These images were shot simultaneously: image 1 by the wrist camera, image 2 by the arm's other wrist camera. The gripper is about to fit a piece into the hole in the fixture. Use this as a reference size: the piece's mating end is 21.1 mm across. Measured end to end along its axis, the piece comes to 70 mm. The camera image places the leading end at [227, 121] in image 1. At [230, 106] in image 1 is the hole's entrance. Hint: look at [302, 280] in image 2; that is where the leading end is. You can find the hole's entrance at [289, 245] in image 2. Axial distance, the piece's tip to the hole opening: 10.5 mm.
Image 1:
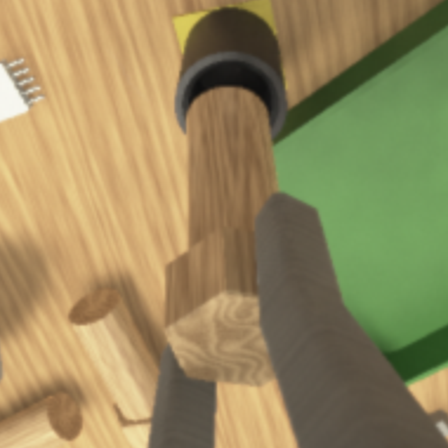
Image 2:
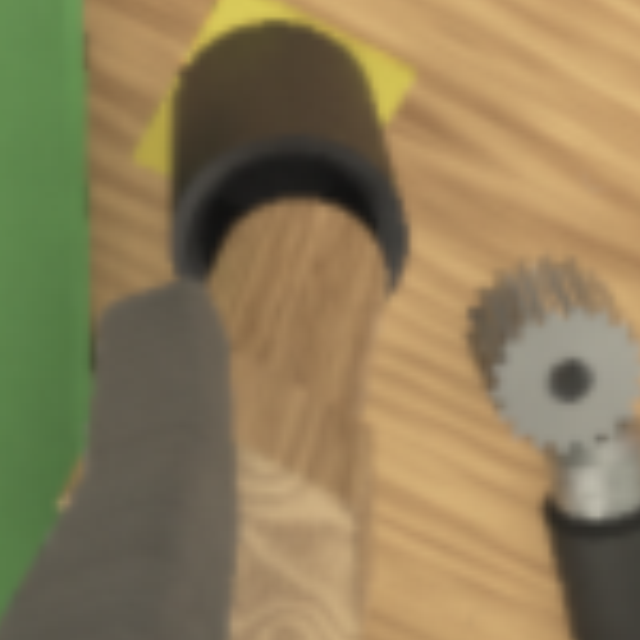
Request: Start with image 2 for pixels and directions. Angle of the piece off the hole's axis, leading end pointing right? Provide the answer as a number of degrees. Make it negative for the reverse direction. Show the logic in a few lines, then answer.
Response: Leading end at [302, 280]
50 mm back along its center line: [242, 476]
If it were straight, that would be at [335, 515]
The difference has a component of 86.0 px left
At about 10.1 px/mm, that's 86.0 / 10.1 = 8.5 mm
Its tail end leans asin(8.5 / 50) = 10° that way, so its leading end points right
So: 10
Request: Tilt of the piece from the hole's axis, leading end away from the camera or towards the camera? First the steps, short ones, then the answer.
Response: Leading end at [302, 280]
50 mm back along its center line: [242, 476]
If it were straight, that would be at [335, 515]
The difference has a component of 46.1 px towards the camera
At about 8.46 px/mm, that's 46.1 / 8.46 = 5.4 mm
Its tail end leans asin(5.4 / 50) = 6° that way, so its leading end points away from the camera
So: away
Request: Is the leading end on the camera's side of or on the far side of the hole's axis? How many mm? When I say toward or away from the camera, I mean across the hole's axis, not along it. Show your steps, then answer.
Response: Image 2: leading end at [302, 280], hole at [289, 245]
Image 1: leading end at [227, 121], hole at [230, 106]
Let g be the gap along the axis, d the offset away from image 2's camera, and s the offset to the right in image 2
s ≈ 0.9 mm
In image 2 it looks 4.6 mm out along the axis: 0.45 g + 0.89 d = 4.6
In image 1 it looks 3.8 mm out along the axis: 0.4 g - 0.7 d - 0.6 s = 3.8
Solving: g = 10.6 mm, d = -0.2 mm
So: 0.2 mm to the camera's side
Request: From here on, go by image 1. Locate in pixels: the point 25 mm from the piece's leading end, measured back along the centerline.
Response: [232, 184]
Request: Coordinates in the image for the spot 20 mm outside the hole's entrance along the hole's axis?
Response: [230, 138]
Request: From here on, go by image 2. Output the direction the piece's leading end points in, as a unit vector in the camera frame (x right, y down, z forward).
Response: [0.11, -0.33, 0.94]
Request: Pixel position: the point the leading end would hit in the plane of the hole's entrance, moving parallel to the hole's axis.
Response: [296, 242]
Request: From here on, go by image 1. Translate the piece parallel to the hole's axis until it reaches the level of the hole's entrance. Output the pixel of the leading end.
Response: [227, 104]
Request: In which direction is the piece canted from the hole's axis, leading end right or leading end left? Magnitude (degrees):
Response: 3 degrees left
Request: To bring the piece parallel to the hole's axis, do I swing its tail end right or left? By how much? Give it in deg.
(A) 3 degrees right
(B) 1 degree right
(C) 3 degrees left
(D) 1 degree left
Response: C
